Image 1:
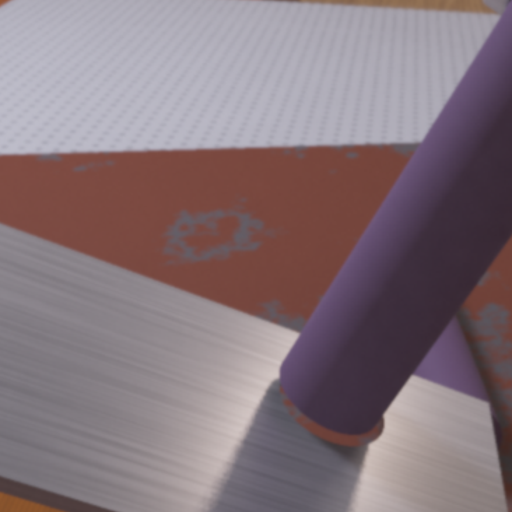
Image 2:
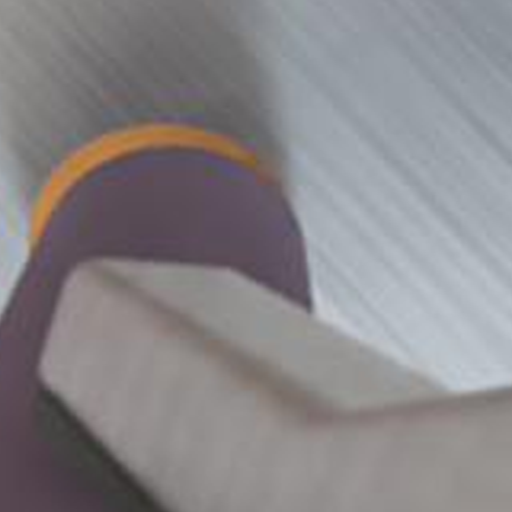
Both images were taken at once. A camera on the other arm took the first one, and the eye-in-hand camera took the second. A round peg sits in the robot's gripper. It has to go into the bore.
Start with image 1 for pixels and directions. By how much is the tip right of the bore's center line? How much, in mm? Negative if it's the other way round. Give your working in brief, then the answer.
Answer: Tip at [329, 392], bore at [333, 404]
Gap along the axis ≈ 2.6 mm
Pushed straight in, it lands at [325, 401]
Its miss has a component of 8.6 px left
Scale that way ≈ 4.71 px/mm
Offset = 8.6 / 4.71 = 1.8 mm
=> -1.8
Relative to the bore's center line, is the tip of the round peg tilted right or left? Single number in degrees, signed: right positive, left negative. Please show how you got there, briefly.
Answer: Tip at [329, 392]
50 mm back along its center line: [455, 206]
If it were straight, that would be at [433, 196]
The difference has a component of 23.8 px right
At about 5.29 px/mm, that's 23.8 / 5.29 = 4.5 mm
Its back end leans asin(4.5 / 50) = 5° that way, so its tip points left
=> -5
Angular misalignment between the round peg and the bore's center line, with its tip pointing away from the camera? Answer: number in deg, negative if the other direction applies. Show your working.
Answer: If it were straight, the round peg would be seen about 55° from end-on
It's seen about 57° from end-on
Its back end leans 57 - 55 = 2° away from the camera, so its tip points toward the camera
=> -2
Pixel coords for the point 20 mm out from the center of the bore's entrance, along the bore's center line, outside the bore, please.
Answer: [371, 332]
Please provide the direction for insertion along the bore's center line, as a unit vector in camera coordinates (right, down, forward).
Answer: [-0.43, 0.80, 0.42]
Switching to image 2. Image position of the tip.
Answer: [167, 258]
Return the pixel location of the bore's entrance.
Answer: [155, 236]
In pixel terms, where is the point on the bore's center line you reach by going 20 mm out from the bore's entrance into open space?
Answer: [158, 301]
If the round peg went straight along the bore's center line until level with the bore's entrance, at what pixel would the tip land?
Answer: [166, 250]
